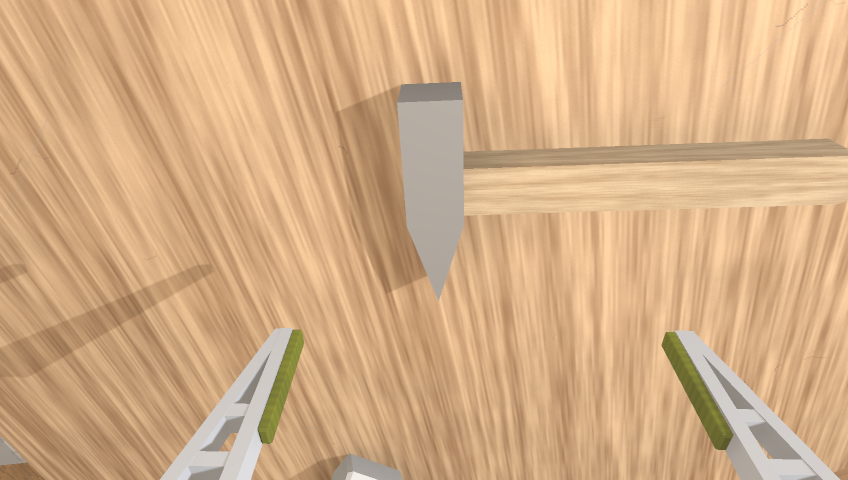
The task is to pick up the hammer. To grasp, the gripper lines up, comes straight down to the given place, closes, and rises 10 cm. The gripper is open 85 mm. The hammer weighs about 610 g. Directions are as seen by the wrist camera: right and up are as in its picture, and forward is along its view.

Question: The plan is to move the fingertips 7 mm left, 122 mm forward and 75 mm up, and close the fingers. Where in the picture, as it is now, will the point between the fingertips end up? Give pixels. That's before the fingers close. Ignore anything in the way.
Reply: (437, 132)

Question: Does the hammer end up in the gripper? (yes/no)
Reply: yes

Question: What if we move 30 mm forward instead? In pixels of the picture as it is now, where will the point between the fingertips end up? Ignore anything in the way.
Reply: (469, 317)

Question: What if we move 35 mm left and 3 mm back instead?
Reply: (331, 339)

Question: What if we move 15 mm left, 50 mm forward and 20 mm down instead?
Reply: (418, 367)
